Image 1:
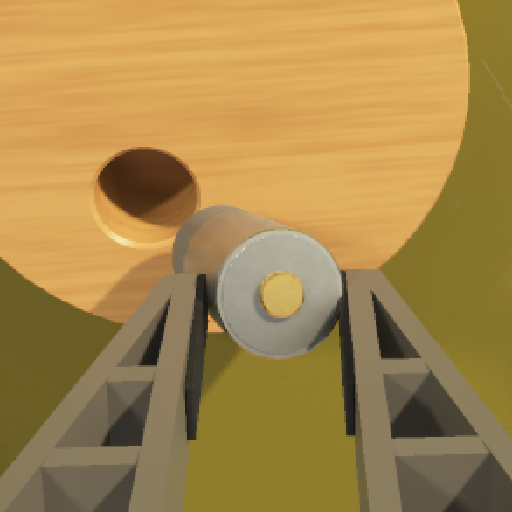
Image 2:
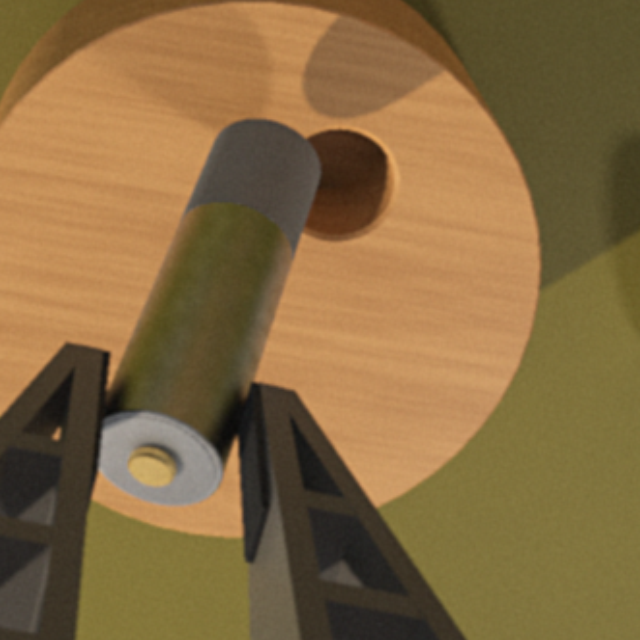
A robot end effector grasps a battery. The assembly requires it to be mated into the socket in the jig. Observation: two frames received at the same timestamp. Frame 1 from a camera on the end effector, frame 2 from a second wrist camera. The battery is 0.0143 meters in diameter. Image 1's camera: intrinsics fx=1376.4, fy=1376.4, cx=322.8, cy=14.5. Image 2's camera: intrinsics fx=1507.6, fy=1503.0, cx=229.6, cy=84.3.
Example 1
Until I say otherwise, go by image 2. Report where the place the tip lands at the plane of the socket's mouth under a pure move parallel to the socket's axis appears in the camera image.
(262, 135)
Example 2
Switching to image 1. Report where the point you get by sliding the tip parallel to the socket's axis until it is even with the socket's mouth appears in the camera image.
(223, 223)
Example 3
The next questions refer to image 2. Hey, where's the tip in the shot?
(266, 161)
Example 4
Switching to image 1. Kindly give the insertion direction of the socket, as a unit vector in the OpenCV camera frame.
[-0.03, -0.30, 0.95]
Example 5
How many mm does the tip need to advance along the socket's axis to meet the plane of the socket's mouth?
10 mm
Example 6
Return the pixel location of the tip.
(220, 254)
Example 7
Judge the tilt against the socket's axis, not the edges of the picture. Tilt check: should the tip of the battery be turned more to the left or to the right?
right
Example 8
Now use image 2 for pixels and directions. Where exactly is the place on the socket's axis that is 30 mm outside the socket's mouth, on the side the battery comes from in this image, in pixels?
(361, 277)
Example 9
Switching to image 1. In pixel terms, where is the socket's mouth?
(145, 198)
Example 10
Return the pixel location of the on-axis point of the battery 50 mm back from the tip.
(280, 293)
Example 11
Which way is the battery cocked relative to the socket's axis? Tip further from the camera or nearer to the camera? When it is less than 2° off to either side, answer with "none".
Further
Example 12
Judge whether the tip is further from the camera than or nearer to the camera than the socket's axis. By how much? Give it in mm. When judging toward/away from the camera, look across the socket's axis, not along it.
Further, 2 mm
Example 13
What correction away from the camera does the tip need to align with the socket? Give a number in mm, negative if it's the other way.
-2
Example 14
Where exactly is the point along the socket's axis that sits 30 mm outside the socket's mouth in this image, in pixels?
(122, 297)
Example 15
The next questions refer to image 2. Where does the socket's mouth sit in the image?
(337, 184)
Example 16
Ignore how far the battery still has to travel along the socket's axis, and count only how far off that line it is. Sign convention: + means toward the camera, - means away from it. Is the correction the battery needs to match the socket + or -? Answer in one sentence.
The correction is -.
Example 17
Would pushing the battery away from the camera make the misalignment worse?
No
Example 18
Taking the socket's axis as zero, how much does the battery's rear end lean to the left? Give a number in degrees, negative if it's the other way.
19.1
